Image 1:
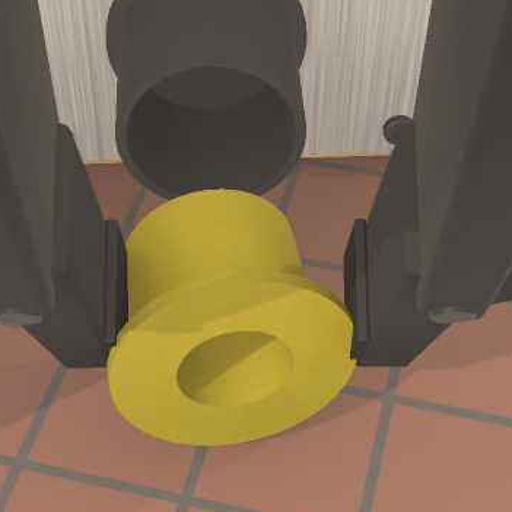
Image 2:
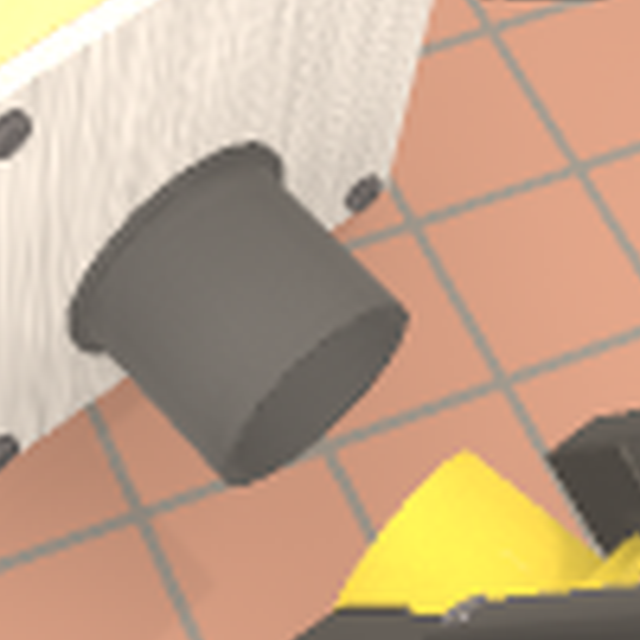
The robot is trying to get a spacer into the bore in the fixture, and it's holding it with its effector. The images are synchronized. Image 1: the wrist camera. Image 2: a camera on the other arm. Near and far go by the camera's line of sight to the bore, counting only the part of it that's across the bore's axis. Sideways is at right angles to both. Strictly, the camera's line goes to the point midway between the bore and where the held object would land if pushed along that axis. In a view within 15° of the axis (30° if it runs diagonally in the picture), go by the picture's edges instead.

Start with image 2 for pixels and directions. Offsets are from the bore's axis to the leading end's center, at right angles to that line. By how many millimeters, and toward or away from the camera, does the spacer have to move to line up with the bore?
6 mm toward the camera.
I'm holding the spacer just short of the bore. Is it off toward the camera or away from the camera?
It's off away from the camera.
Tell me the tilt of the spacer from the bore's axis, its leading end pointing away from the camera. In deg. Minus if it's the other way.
-3
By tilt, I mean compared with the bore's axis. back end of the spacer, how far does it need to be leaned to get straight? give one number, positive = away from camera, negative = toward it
-3°
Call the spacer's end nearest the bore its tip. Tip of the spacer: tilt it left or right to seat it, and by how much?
Right by 7°
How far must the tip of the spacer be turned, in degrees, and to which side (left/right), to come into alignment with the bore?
7 degrees, right
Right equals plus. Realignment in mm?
4 mm
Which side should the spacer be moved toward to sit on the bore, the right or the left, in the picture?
right
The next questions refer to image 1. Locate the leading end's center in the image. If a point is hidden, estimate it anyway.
[209, 254]
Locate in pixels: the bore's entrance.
[211, 137]
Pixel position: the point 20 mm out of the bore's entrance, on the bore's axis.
[215, 235]
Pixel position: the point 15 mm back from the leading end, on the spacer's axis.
[227, 334]
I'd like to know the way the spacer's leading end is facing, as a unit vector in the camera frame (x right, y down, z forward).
[-0.18, -0.75, 0.64]
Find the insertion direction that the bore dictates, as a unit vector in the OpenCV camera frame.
[-0.05, -0.76, 0.65]
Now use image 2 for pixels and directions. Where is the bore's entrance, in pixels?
[316, 395]
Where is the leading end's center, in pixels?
[402, 538]
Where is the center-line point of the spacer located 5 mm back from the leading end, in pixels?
[438, 569]
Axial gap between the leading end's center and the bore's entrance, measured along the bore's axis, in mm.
16 mm
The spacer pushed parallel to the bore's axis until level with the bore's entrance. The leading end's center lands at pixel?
[302, 433]
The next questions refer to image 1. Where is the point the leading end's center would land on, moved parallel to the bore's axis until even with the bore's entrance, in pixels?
[205, 177]
